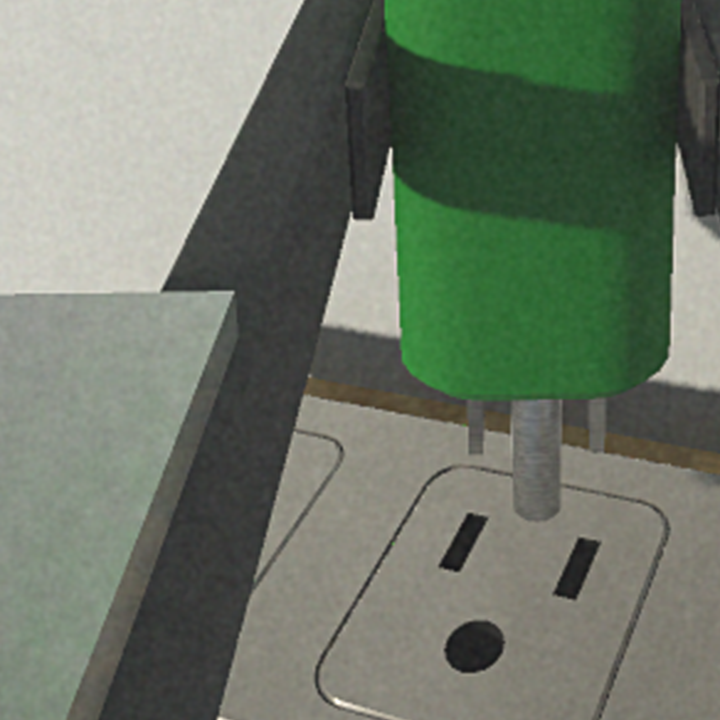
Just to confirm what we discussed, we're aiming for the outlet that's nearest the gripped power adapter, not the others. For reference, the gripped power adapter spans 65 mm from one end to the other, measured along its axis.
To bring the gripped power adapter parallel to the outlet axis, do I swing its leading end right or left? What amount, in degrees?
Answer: 8° right

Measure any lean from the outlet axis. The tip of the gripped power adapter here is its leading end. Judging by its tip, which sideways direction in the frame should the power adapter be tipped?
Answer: Right

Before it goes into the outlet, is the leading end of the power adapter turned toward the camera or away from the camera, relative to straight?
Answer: toward

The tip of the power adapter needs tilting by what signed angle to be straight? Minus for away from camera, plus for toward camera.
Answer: -4°

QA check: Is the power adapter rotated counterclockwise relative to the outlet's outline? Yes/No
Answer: Yes

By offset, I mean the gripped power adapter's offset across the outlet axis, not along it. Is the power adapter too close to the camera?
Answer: No.

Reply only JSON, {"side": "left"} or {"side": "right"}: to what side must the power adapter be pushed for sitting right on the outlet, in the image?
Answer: {"side": "left"}

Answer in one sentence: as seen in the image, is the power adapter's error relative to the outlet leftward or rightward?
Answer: Its error is rightward.

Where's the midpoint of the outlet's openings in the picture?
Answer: (499, 595)

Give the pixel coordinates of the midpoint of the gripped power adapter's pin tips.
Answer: (536, 469)

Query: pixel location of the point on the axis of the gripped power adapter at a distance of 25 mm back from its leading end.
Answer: (535, 256)

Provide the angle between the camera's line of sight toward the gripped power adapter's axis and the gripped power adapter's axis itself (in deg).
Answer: 51

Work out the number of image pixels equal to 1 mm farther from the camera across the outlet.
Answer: 8.3

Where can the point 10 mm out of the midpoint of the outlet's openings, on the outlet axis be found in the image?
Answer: (483, 521)

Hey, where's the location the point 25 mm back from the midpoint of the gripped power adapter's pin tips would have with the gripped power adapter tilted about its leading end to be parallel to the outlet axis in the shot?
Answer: (501, 273)

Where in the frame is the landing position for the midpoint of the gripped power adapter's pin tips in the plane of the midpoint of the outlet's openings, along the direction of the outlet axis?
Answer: (545, 513)
